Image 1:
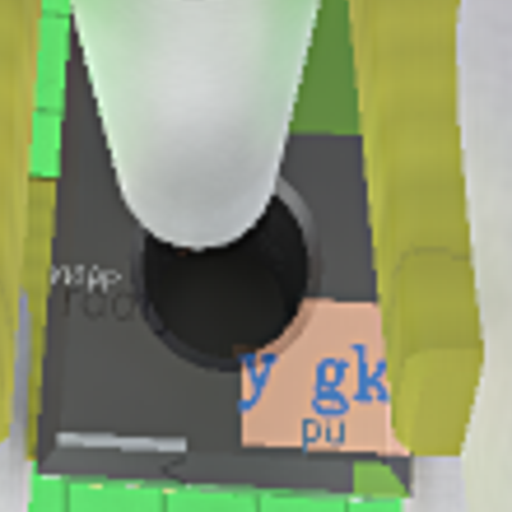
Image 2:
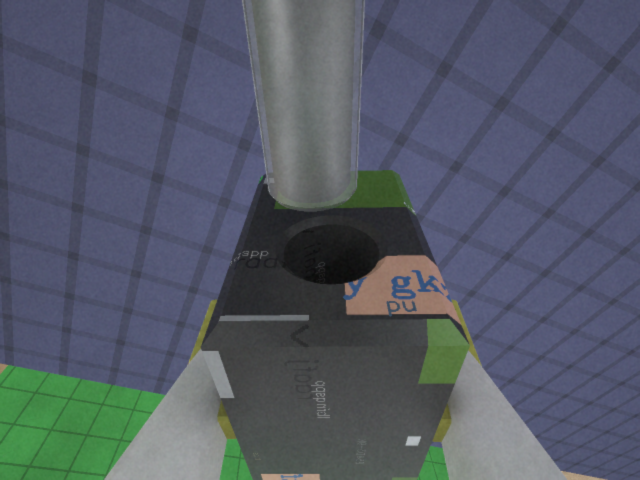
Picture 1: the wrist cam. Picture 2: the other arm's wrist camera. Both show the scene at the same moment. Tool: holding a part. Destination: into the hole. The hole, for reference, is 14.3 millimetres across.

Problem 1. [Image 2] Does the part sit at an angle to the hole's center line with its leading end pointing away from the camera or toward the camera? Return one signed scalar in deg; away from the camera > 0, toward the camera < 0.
1
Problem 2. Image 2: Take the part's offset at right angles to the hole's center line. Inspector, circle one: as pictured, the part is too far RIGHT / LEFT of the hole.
Left
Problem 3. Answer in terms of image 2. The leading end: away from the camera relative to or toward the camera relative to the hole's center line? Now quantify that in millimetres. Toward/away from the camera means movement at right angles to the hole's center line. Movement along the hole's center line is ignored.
away, 6.7 mm
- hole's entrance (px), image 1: (225, 260)
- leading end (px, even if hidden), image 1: (196, 161)
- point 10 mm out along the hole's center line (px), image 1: (227, 243)
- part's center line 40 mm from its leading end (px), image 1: (195, 50)
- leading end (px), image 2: (312, 190)
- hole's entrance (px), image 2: (331, 245)
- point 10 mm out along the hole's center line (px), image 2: (330, 183)
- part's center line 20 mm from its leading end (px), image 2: (305, 39)
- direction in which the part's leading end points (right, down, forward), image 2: [0.03, 0.79, 0.61]
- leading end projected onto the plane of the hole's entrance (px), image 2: (314, 220)
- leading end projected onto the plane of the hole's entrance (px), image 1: (196, 174)
